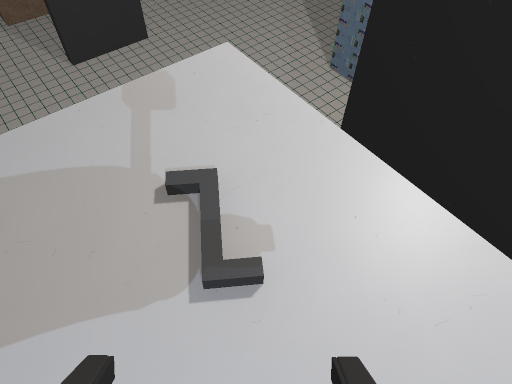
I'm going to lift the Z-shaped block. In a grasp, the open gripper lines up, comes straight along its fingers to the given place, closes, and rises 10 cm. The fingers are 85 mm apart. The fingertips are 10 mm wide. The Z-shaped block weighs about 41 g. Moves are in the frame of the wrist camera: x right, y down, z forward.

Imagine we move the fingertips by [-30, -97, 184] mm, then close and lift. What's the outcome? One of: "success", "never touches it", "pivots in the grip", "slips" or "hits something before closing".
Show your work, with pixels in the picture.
Open fingertips: [157, 159] and [256, 160]
Their height above the table: 45 mm
Way in: clear.
Between the pads: nothing. They close 38 mm to the side of it.
Answer: never touches it

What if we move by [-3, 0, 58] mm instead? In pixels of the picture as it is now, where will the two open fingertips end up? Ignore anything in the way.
[148, 318] and [305, 320]

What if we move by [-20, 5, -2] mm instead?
[62, 382] and [281, 383]

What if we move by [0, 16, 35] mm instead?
[141, 367] and [317, 368]
